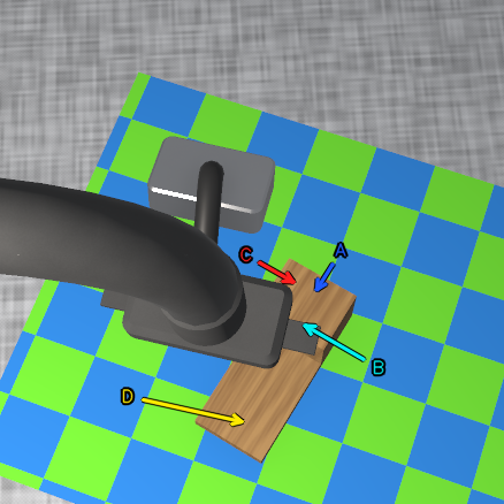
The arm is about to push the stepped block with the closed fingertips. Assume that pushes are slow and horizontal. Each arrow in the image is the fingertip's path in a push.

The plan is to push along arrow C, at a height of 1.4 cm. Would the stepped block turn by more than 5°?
Yes.
